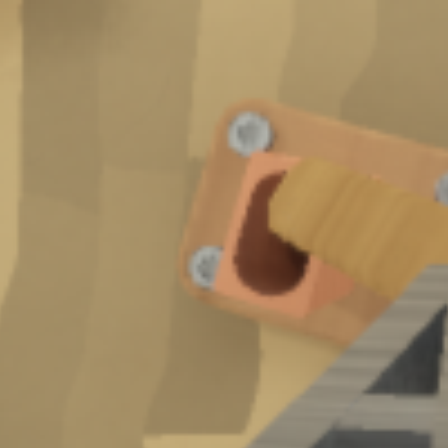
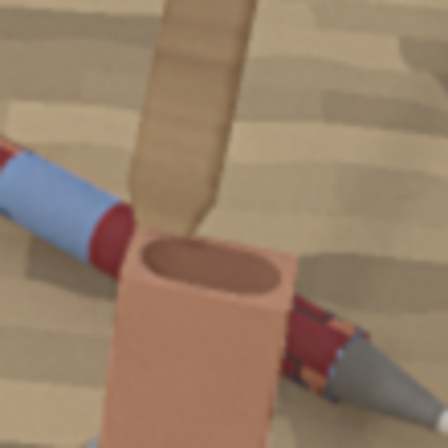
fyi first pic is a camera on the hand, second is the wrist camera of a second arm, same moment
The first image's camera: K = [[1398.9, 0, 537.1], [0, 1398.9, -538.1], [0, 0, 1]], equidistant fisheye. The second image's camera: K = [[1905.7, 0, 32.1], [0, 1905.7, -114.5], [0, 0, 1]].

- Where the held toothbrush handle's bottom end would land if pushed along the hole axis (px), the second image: (160, 255)
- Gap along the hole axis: 2.8 mm
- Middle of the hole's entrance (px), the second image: (210, 266)

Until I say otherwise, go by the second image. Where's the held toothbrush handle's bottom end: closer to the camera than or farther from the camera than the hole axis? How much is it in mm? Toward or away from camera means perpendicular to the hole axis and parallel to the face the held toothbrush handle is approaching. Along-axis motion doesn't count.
Farther, 0.5 mm
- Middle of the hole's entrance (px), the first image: (277, 234)

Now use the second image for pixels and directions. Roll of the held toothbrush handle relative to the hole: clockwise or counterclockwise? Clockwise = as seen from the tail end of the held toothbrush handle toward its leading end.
Clockwise
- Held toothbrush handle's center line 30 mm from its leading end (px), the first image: (393, 240)
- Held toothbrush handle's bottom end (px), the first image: (286, 190)
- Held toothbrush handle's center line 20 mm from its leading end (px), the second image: (203, 37)
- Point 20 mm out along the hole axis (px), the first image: (240, 238)
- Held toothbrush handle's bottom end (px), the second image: (163, 231)

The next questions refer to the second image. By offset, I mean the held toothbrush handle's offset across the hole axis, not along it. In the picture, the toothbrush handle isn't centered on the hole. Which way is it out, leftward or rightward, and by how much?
Leftward, 5.2 mm

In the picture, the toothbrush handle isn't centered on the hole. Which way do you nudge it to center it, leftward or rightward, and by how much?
Rightward, 5.2 mm
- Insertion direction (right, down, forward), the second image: [-0.09, 0.92, 0.38]
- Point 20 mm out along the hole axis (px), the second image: (236, 92)

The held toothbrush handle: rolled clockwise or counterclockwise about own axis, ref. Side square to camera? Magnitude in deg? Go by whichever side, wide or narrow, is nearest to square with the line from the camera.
Clockwise, 20°
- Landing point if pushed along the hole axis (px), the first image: (291, 190)

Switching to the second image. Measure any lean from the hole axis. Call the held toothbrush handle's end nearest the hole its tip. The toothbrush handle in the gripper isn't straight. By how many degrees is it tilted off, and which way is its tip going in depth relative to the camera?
29°, tip toward the camera

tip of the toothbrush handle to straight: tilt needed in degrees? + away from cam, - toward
+29°
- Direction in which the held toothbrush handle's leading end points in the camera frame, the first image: [-0.47, 0.32, 0.82]

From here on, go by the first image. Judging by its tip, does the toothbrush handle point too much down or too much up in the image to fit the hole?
up

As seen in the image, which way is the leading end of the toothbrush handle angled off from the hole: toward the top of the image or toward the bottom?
top
